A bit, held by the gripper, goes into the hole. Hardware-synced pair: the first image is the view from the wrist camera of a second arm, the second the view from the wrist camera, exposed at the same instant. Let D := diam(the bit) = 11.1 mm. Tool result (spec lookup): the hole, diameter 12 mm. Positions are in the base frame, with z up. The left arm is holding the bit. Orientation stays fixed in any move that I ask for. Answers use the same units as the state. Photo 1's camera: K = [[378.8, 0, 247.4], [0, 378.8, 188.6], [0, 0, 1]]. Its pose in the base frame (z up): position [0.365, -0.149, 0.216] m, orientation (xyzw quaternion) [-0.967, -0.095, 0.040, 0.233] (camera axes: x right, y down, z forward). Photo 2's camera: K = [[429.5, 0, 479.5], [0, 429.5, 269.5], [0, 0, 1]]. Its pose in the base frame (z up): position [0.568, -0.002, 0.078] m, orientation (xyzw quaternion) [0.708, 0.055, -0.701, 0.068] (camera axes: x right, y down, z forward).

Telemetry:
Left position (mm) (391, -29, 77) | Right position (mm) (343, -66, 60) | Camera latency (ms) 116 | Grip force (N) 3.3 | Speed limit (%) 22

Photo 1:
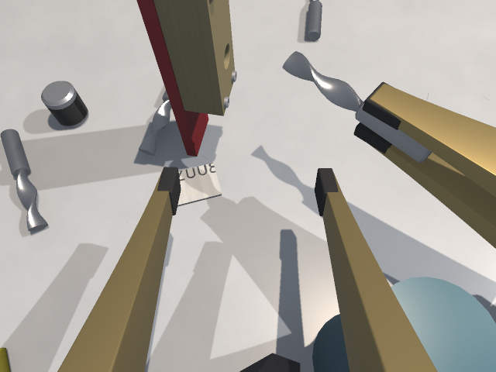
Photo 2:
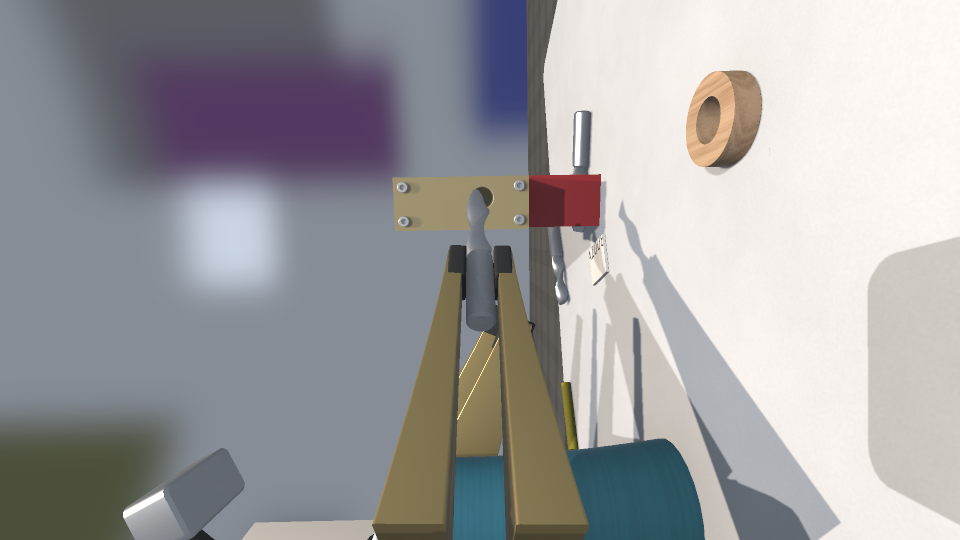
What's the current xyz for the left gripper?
(391, -29, 77)
